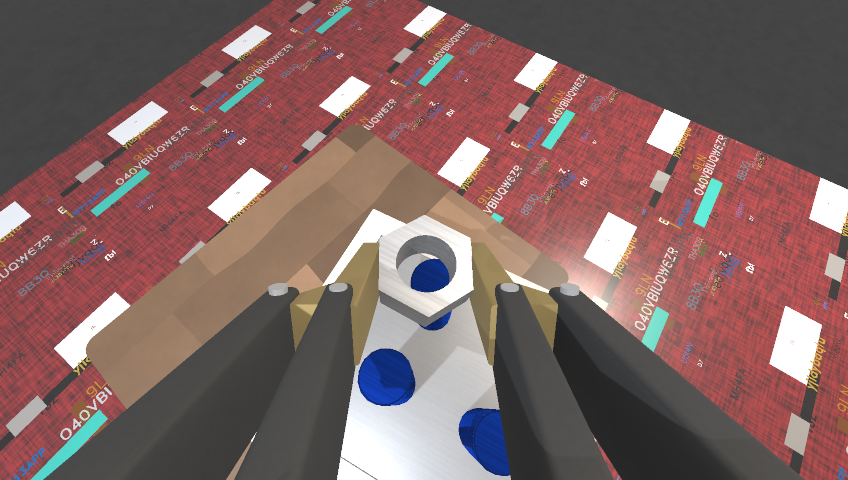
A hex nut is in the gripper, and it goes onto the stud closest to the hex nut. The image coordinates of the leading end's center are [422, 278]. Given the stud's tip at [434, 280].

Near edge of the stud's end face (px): [434, 302]
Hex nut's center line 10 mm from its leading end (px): [424, 269]
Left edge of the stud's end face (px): [412, 279]
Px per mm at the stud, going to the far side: 2.4
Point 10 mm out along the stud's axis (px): [435, 272]
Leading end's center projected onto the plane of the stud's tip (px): [422, 282]
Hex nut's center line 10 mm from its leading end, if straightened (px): [422, 269]
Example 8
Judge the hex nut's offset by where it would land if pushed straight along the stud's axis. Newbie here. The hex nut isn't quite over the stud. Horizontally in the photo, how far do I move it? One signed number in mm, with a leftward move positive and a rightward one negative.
-5 mm
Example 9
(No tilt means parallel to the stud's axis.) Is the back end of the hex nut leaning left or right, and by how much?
Right, 4°
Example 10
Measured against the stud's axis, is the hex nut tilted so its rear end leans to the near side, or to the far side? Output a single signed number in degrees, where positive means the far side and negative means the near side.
0
